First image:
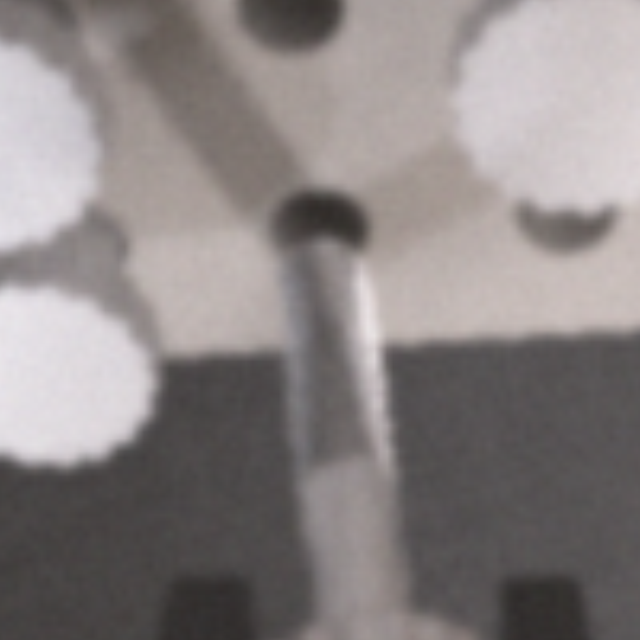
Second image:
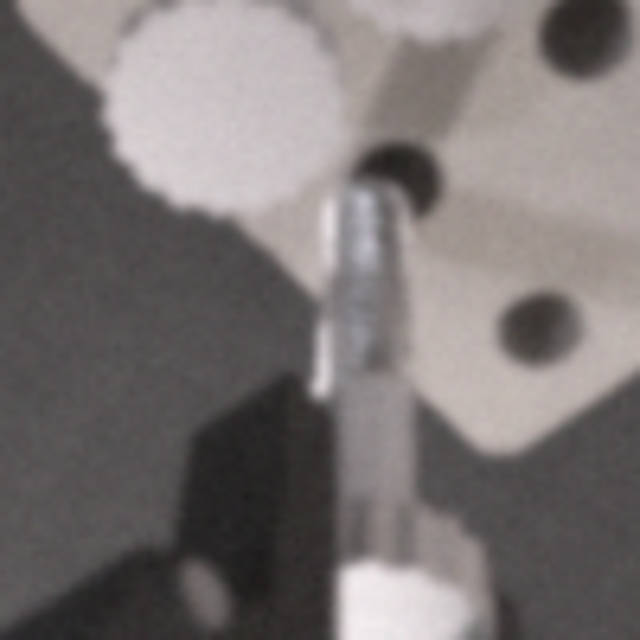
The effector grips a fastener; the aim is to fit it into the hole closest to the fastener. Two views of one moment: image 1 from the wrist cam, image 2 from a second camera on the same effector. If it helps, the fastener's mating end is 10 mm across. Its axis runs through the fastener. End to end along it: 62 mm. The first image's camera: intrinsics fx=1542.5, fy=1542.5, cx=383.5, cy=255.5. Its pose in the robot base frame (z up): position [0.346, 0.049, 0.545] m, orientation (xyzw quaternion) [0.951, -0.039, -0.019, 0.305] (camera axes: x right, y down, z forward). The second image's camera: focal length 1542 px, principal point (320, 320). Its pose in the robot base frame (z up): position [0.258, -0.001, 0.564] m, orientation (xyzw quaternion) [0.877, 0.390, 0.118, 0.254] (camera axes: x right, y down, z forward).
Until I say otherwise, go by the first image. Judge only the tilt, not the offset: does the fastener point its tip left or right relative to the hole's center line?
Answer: left
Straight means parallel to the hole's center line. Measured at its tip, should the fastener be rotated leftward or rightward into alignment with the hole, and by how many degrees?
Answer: Rightward, 7.8°
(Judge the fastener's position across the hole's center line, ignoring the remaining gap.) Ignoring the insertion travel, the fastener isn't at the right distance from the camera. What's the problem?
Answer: It's too far from the camera.
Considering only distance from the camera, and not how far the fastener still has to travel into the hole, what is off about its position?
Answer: It is too far from the camera
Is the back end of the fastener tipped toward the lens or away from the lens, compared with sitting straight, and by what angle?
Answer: Away from the lens, 7.9°
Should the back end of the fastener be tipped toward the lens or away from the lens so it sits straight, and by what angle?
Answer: Toward the lens, 7.9°
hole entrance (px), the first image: (320, 229)
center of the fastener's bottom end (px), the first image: (320, 269)
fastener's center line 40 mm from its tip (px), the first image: (354, 559)
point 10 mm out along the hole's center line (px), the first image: (316, 281)
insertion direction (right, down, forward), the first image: [0.01, -0.58, 0.81]
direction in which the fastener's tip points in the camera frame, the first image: [-0.11, -0.69, 0.71]
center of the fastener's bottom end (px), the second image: (368, 211)
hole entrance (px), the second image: (396, 184)
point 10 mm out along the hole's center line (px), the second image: (401, 224)
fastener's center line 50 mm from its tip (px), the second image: (362, 543)
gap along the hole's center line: 1.9 mm
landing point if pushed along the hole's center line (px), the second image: (368, 203)
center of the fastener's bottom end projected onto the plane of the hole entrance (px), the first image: (321, 259)
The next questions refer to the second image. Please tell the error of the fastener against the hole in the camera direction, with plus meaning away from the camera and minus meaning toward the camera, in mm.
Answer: +2.2 mm
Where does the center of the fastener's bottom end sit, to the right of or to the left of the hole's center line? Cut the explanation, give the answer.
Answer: left
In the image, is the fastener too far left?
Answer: Yes
